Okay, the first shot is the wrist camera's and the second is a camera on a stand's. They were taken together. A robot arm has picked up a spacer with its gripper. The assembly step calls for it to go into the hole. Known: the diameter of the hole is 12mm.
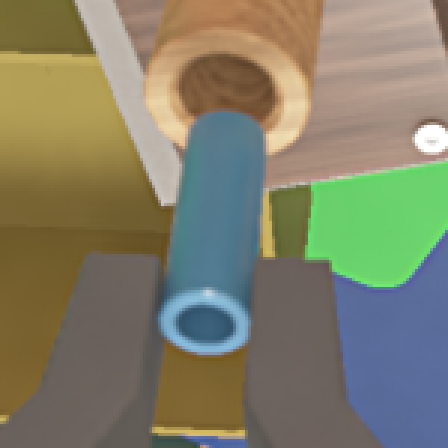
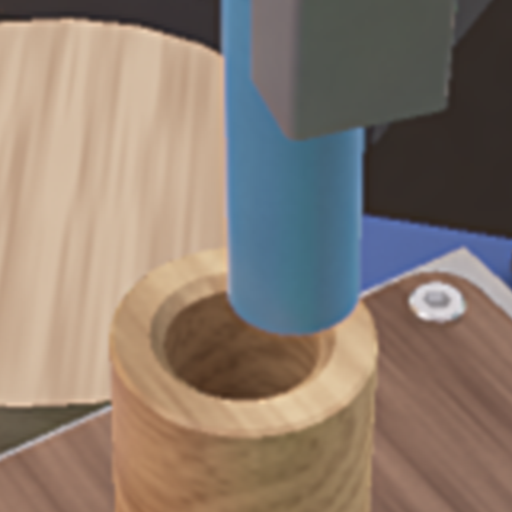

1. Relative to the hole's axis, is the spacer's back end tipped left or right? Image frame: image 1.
right
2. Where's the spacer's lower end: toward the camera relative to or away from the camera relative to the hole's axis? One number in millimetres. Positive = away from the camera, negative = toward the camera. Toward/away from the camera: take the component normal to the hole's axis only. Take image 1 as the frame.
4.1
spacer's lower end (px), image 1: x=226, y=142
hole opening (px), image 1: x=226, y=99
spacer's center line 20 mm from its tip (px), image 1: x=213, y=256
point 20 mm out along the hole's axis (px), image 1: x=203, y=208
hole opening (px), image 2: x=242, y=334
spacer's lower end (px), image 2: x=293, y=291
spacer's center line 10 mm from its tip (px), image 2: x=293, y=189
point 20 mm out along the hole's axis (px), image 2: x=242, y=136
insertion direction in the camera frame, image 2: [0.09, 0.79, 0.61]
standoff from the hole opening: 3.2 mm
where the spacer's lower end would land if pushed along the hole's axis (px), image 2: x=292, y=320
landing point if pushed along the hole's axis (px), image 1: x=229, y=126
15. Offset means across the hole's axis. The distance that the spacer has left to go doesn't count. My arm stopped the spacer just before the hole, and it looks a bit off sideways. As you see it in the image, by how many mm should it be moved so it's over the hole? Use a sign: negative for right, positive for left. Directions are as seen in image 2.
+3.9 mm
